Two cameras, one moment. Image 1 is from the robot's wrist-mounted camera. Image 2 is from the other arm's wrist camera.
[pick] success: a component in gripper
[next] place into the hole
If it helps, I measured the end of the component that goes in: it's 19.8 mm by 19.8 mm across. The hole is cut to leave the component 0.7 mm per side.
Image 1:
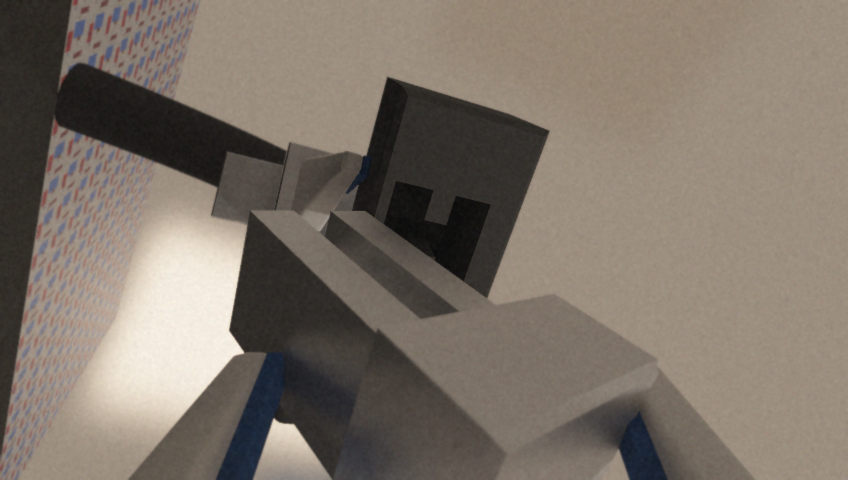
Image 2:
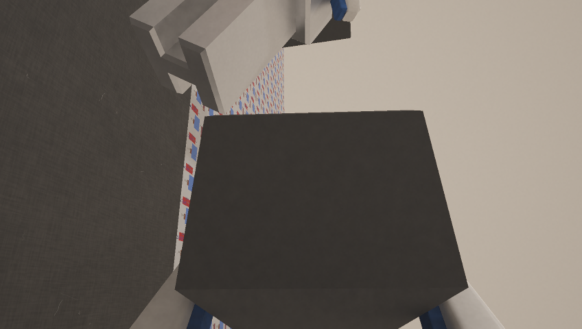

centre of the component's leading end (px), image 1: [297, 265]
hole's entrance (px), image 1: [429, 239]
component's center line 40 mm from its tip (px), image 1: [470, 438]
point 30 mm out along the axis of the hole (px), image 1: [466, 307]
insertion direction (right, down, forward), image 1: [-0.18, -0.37, 0.91]
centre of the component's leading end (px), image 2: [178, 71]
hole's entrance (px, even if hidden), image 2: [300, 160]
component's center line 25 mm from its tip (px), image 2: [242, 8]
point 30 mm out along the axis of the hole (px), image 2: [299, 51]
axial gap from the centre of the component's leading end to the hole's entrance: 23.0 mm
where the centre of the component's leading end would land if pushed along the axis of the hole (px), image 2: [156, 158]
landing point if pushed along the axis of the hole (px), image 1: [302, 218]
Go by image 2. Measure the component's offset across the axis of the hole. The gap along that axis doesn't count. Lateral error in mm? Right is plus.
-26.3 mm
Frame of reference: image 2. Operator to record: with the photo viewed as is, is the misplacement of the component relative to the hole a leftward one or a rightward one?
Leftward
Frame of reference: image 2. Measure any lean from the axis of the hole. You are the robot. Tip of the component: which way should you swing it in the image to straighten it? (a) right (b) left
a
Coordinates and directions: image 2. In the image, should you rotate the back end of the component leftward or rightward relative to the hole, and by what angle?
Leftward, 29°
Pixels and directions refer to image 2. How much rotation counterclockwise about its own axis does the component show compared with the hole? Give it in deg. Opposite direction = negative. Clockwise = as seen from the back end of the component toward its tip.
1
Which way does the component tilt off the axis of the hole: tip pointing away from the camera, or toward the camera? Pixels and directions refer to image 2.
away
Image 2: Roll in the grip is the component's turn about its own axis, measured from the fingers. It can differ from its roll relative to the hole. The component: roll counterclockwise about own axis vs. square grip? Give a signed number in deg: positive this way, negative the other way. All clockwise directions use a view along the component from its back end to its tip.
-22
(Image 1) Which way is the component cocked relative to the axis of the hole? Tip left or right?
left
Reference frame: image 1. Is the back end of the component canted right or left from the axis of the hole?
right
